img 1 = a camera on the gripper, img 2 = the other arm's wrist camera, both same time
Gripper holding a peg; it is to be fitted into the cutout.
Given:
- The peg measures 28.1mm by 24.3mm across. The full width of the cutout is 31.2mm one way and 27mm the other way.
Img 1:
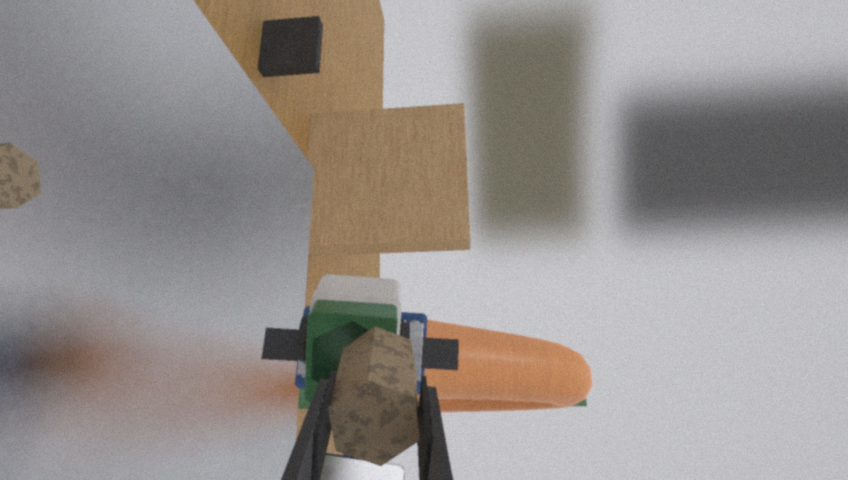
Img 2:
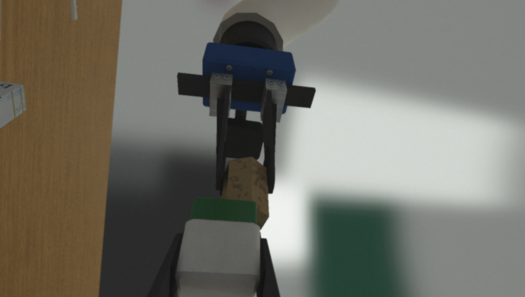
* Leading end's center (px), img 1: (380, 362)
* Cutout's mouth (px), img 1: (350, 361)
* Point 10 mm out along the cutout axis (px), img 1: (347, 375)
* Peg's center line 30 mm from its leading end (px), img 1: (375, 412)
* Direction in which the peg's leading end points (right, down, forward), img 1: [-0.05, -0.24, 0.97]
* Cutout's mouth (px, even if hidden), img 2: (224, 218)
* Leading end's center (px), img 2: (243, 220)
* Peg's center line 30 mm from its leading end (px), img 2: (245, 178)
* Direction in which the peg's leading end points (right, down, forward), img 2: [0.03, 0.68, -0.73]
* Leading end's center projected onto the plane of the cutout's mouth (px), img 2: (243, 220)
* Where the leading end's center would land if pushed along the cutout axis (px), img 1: (380, 361)
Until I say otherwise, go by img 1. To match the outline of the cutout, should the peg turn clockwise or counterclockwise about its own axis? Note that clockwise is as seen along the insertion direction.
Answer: Clockwise
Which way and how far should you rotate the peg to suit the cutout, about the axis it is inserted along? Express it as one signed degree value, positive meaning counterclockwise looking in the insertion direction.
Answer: -11°
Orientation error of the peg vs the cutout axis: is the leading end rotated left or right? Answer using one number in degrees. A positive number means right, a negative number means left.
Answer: 1
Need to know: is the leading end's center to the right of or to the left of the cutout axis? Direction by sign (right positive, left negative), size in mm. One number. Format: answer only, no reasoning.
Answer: 10.7
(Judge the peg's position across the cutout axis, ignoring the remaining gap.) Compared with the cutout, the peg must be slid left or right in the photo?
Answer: Left
